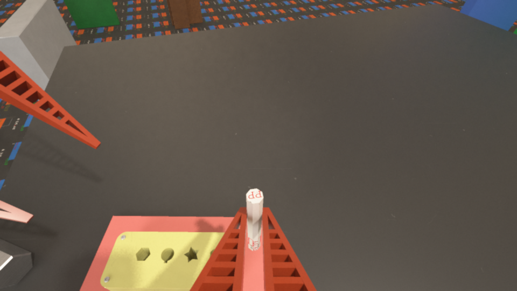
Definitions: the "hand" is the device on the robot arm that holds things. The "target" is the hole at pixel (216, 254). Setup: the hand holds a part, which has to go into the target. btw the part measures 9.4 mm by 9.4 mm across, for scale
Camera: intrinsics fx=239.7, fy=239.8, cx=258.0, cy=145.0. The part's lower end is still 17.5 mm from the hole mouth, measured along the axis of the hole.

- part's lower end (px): (254, 244)
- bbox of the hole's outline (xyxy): [209, 248, 222, 261]
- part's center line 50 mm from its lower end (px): (254, 215)
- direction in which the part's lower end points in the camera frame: [-0.02, 0.68, 0.73]
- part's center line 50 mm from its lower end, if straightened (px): (254, 215)
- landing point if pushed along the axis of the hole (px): (253, 252)
